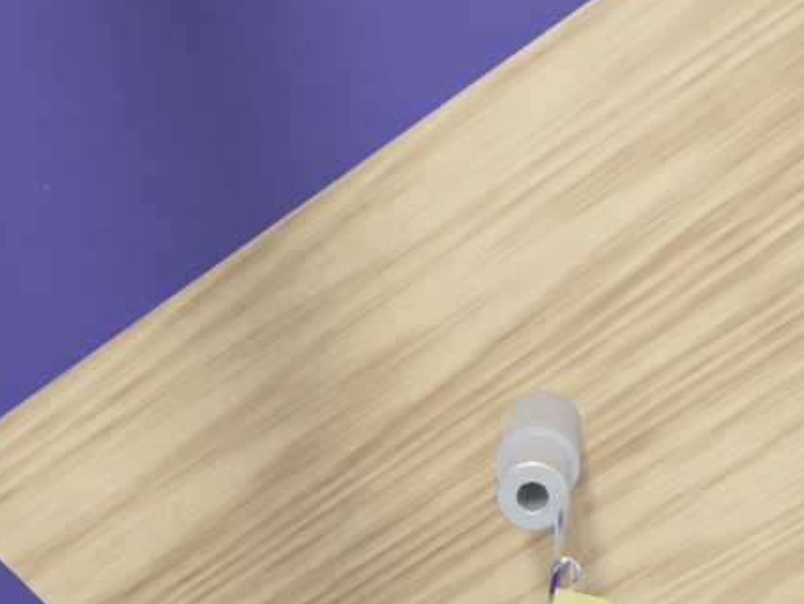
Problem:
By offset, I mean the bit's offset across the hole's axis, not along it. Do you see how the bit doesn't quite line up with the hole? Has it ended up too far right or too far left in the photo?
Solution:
It's ended up too far right.
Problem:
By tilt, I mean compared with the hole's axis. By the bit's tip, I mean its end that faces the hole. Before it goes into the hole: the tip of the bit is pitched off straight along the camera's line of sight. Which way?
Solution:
Away from the lens
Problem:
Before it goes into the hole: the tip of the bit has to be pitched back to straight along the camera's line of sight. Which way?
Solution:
Toward the lens
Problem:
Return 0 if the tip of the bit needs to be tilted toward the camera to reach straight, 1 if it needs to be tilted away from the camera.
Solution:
0
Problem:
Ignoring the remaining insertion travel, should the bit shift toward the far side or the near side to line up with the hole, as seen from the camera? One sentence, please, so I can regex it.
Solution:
It should shift toward the near side.
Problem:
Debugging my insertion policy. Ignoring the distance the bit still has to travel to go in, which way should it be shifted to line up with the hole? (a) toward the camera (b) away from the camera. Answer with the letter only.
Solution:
a
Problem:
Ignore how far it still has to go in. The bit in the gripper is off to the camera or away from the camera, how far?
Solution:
Away from the camera, 1.0 mm.
